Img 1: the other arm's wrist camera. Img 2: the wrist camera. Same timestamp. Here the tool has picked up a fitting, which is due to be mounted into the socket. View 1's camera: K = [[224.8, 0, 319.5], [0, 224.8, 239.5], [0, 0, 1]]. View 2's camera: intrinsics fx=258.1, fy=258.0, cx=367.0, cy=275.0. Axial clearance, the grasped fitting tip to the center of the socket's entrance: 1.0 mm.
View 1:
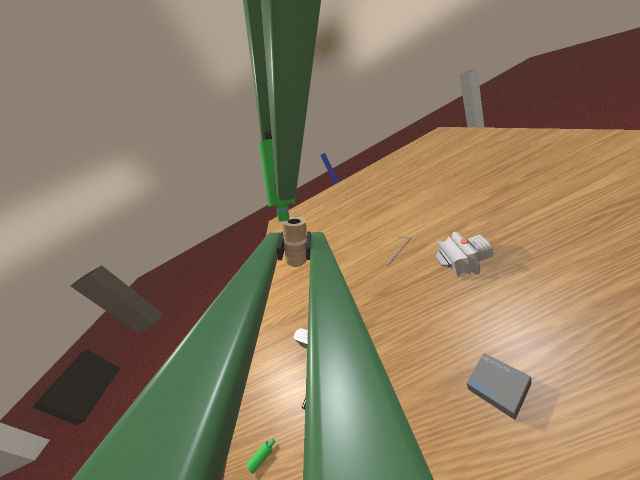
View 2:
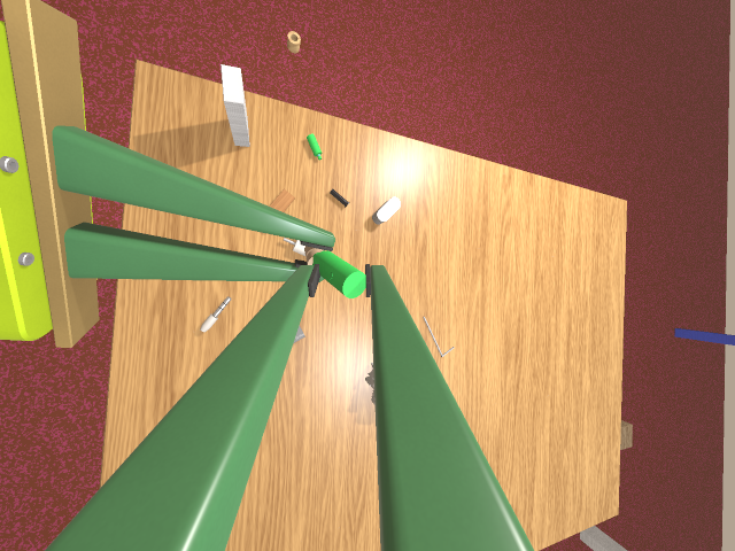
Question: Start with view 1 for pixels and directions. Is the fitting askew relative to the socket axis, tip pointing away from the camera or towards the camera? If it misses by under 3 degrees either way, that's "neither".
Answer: towards
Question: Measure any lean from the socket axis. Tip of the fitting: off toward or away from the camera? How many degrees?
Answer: Toward, 19.7°
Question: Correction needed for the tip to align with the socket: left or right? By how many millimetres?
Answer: right, 4.7 mm
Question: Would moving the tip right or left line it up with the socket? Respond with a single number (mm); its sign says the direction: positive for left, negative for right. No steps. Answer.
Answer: -4.7
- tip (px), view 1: (284, 220)
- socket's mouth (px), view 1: (294, 221)
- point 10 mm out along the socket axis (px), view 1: (293, 201)
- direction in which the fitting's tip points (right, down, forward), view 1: [0.12, 0.98, 0.16]
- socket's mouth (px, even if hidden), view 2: (318, 265)
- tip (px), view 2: (317, 257)
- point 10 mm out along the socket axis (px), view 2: (320, 273)
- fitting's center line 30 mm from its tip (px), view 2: (348, 280)
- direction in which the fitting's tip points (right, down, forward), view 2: [-0.59, -0.38, 0.71]
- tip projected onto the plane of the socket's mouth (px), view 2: (317, 256)
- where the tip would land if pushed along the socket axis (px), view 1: (284, 222)
